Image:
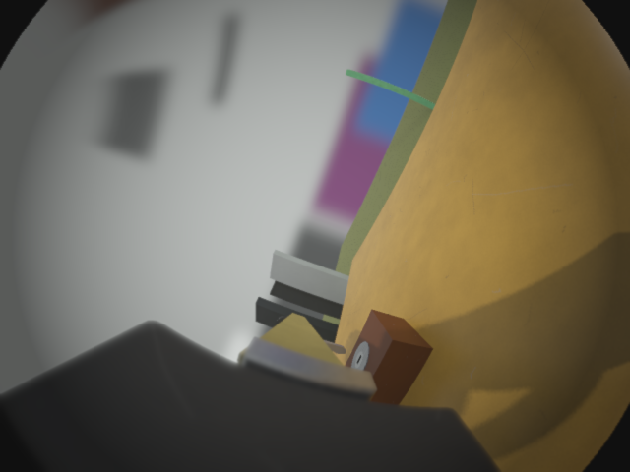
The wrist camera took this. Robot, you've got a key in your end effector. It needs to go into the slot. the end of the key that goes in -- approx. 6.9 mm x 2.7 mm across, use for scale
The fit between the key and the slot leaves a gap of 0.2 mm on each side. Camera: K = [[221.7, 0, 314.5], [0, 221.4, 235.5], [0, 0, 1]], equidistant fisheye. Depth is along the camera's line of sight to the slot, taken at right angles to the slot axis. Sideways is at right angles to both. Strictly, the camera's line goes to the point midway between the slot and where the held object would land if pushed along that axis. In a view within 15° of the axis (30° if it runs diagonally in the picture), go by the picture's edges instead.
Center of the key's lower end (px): [345, 351]
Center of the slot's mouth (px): [359, 359]
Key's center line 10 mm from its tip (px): [331, 348]
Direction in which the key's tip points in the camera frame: [0.94, 0.34, -0.01]
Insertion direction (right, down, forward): [0.94, 0.34, -0.01]
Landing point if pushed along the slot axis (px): [362, 356]
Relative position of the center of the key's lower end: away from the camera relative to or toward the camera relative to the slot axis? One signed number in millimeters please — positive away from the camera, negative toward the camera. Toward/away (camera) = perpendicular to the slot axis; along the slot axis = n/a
-4
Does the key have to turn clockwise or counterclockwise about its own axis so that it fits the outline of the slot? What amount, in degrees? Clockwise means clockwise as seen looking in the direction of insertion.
Can't tell exactly from this view: probably between 9.0° clockwise and 40.0° counterclockwise. I'd look again from closer, or from another side.
